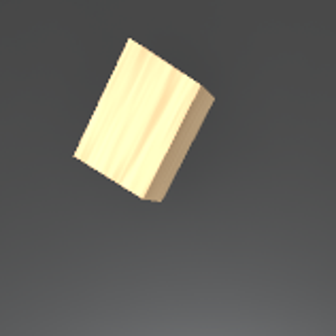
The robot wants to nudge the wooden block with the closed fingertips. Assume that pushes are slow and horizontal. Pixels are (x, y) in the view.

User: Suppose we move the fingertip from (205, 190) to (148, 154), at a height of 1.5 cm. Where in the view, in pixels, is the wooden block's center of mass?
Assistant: (146, 126)

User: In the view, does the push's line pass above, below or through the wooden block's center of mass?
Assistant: Below it

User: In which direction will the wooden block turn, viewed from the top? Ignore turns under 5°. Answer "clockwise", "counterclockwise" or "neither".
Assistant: clockwise
